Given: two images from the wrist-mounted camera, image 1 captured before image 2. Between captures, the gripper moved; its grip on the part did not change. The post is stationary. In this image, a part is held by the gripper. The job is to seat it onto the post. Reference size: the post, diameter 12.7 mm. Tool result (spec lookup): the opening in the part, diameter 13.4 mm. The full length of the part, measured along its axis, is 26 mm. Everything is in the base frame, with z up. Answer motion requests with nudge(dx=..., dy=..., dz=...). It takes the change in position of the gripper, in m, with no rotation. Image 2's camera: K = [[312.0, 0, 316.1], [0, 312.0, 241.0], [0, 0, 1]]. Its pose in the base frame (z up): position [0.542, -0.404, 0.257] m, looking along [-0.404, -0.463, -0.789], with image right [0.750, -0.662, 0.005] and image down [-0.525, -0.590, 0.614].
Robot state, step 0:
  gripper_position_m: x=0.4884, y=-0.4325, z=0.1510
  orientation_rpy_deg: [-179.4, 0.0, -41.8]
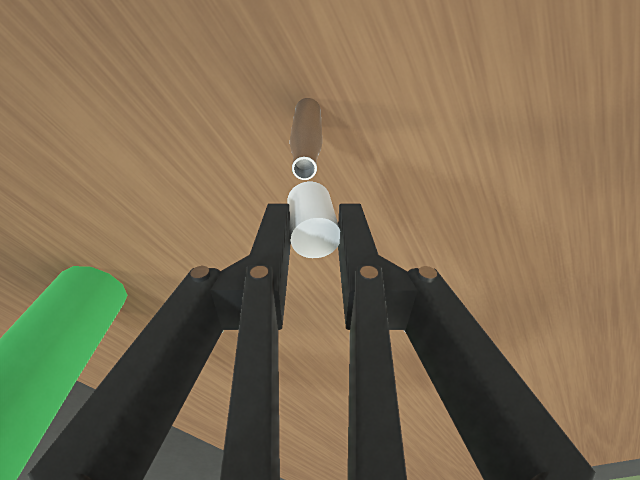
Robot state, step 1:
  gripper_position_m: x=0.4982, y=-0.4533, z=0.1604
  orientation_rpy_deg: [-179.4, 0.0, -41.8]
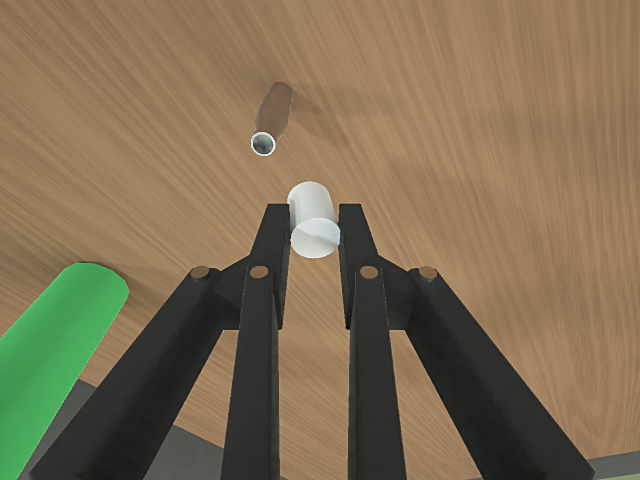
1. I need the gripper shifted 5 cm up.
nudge(dx=0.0000, dy=0.0000, dz=0.0500)
